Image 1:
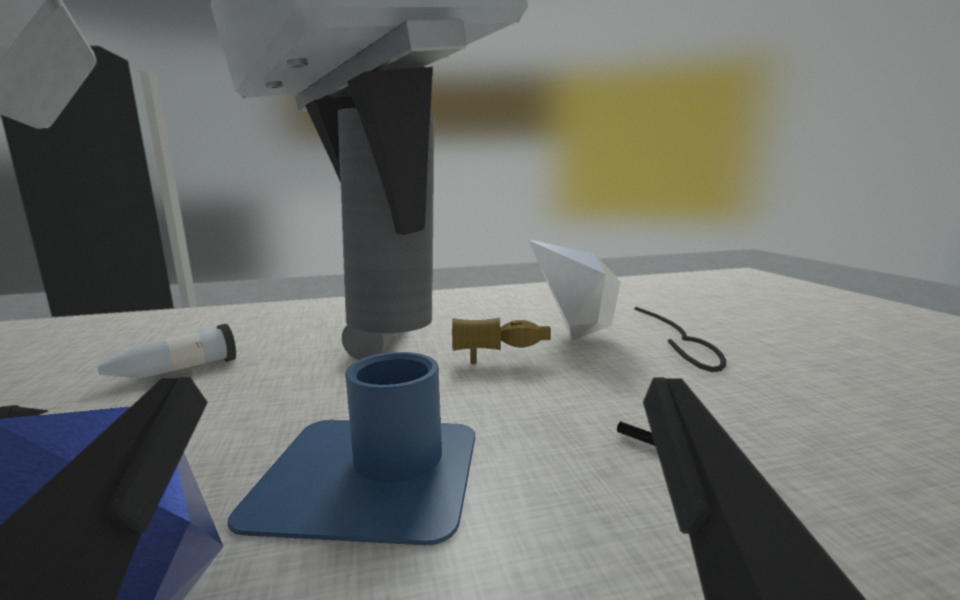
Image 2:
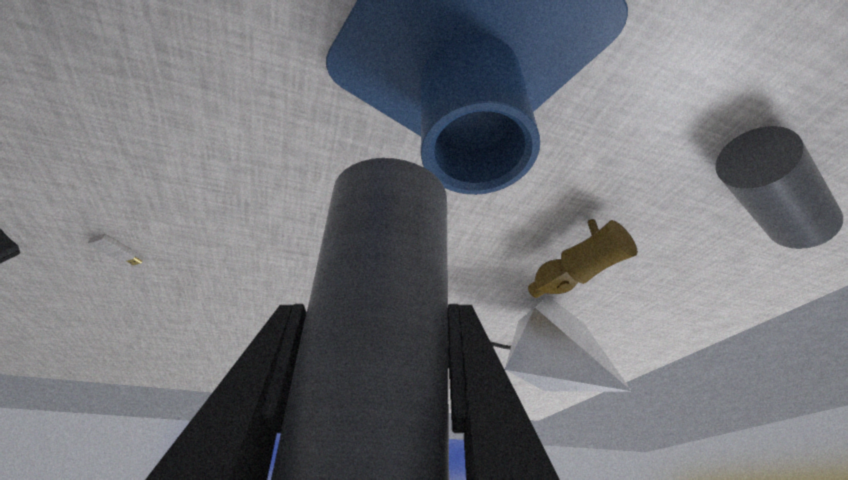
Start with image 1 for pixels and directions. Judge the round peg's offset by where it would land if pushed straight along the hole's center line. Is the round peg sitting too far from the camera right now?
No
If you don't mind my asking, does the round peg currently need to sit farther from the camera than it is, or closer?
farther
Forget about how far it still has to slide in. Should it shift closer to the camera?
No
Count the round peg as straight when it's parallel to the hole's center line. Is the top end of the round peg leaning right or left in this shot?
Right.
